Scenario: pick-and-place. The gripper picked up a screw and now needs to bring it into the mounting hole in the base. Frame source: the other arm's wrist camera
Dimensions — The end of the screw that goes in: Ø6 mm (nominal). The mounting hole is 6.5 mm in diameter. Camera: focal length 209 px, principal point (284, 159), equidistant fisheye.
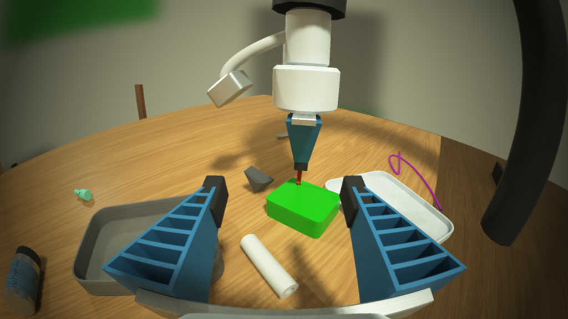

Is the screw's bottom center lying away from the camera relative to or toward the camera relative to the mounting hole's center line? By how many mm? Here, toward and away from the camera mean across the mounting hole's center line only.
Can't tell exactly from this view: probably between 8.0 mm toward and 2.0 mm away. A closer look or another angle would help.

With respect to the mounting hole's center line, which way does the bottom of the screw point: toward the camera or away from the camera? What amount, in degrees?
Unclear from this view: somewhere between 23° toward and 9° away. A closer look or another angle would help.

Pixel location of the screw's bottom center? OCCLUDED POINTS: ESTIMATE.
(298, 183)

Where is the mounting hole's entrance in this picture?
(298, 183)

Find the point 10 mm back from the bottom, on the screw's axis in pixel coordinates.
(299, 176)

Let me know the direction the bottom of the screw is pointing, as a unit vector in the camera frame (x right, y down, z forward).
[-0.03, 0.90, 0.44]

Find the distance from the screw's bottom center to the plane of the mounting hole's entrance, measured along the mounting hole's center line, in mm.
1.1 mm

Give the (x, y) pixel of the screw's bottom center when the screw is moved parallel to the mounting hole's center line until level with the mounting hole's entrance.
(298, 183)

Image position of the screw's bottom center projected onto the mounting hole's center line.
(298, 183)
